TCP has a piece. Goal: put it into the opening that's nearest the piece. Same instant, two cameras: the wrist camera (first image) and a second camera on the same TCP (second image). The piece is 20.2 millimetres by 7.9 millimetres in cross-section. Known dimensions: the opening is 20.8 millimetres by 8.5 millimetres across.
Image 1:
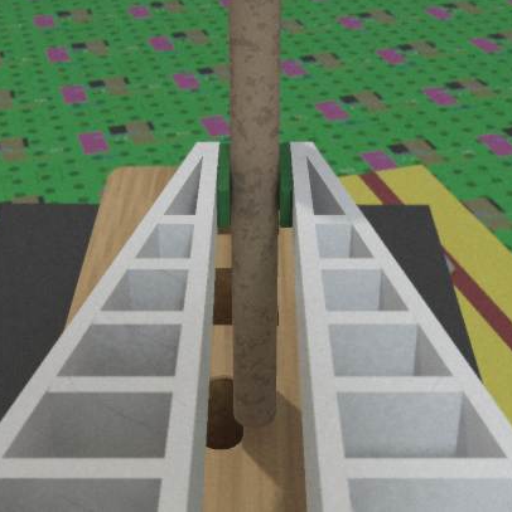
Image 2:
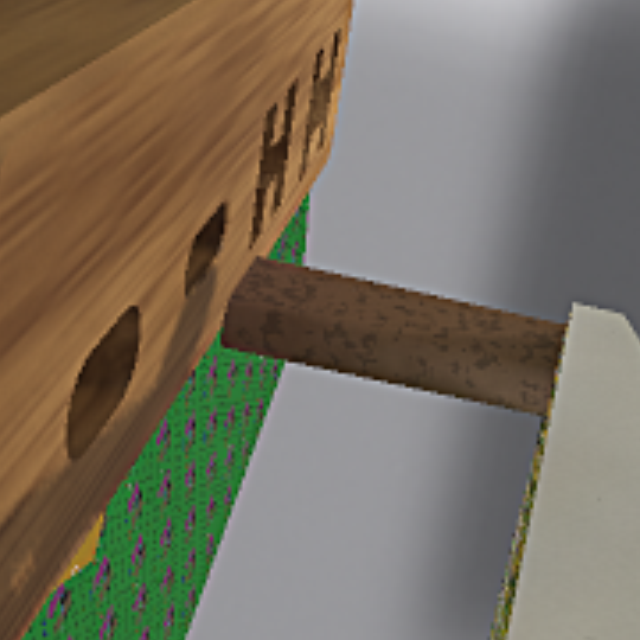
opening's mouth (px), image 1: [222, 410]
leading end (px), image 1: [254, 391]
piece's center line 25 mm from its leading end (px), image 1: [254, 283]
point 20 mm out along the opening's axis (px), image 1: [220, 327]
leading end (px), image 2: [241, 300]
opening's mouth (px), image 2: [208, 247]
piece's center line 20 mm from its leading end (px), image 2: [383, 331]
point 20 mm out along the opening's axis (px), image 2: [353, 280]
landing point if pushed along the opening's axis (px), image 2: [202, 291]
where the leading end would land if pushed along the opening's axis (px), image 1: [254, 413]
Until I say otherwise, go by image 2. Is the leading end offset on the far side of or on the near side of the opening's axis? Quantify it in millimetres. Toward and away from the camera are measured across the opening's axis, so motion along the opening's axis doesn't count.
2.1 mm to the far side
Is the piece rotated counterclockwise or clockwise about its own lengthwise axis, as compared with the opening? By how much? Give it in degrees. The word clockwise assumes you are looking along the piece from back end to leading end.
0°
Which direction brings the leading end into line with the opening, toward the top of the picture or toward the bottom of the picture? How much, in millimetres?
6.1 mm up
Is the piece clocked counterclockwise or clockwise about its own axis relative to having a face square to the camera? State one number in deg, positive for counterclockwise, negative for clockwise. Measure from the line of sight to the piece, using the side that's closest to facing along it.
27
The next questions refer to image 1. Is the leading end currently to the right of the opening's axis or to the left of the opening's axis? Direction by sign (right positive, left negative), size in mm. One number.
6.4
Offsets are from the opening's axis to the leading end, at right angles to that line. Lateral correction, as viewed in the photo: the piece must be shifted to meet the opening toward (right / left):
Left
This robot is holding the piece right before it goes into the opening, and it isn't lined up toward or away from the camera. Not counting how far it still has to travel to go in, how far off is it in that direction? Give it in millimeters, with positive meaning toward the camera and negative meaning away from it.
+0.9 mm
